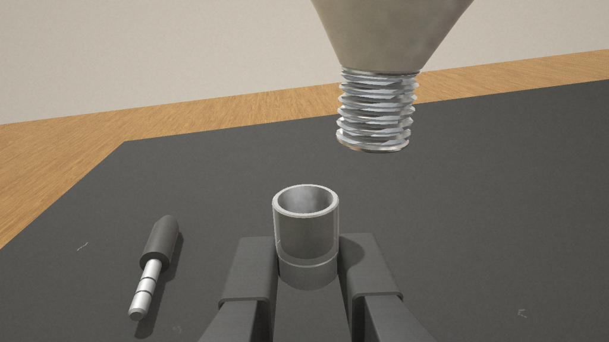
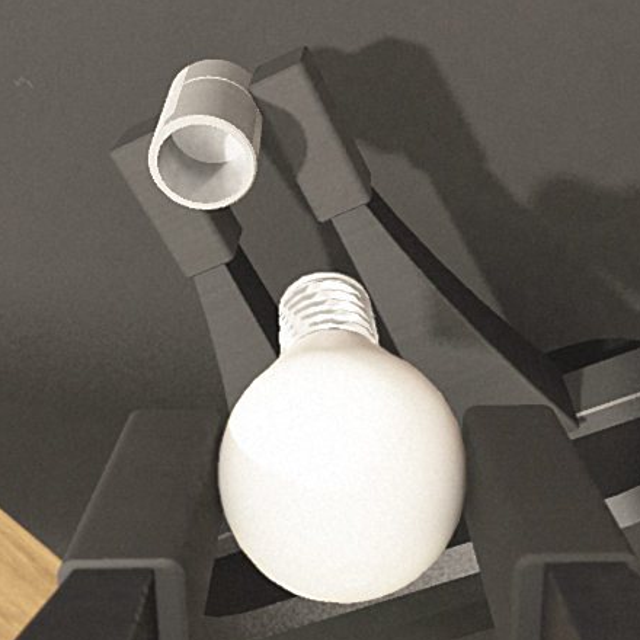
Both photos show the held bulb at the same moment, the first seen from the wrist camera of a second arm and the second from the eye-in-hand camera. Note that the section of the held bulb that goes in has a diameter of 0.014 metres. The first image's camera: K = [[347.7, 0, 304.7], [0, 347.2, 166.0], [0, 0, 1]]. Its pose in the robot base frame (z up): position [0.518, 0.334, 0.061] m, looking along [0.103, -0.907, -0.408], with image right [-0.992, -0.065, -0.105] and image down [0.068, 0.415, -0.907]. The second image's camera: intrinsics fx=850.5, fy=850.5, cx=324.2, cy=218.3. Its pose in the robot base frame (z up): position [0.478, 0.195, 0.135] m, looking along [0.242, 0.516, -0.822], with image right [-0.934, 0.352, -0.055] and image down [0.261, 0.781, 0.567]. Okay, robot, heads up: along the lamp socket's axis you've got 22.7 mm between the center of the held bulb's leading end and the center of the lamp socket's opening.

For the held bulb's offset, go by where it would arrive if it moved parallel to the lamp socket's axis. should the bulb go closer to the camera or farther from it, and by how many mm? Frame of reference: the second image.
closer to the camera, 9.2 mm
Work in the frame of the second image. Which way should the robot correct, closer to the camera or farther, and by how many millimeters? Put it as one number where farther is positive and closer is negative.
-9.2 mm
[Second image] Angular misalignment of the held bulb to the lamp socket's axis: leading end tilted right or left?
Left
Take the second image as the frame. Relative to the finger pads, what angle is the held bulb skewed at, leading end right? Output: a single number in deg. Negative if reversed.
-3
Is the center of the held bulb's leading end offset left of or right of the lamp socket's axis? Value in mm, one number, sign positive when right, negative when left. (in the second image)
21.3
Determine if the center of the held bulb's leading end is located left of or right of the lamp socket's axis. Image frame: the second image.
Right
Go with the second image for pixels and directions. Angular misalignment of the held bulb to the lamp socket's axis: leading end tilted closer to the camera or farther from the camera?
Farther
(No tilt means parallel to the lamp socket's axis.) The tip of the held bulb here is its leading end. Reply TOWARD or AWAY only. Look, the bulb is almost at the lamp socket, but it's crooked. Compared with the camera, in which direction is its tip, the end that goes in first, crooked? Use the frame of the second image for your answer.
AWAY
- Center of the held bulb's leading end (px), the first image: (371, 141)
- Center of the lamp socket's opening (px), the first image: (305, 198)
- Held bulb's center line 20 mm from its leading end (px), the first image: (384, 27)
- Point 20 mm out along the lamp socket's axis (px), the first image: (302, 126)
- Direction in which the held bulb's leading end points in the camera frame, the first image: [-0.03, 0.91, 0.41]
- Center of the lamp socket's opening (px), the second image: (202, 164)
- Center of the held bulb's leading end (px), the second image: (325, 307)
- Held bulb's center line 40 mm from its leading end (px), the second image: (349, 528)
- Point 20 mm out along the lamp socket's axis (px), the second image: (186, 232)
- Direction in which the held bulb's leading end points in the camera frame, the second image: [-0.06, -0.52, 0.85]
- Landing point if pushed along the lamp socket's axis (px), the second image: (324, 224)
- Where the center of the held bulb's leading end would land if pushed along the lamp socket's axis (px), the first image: (367, 239)
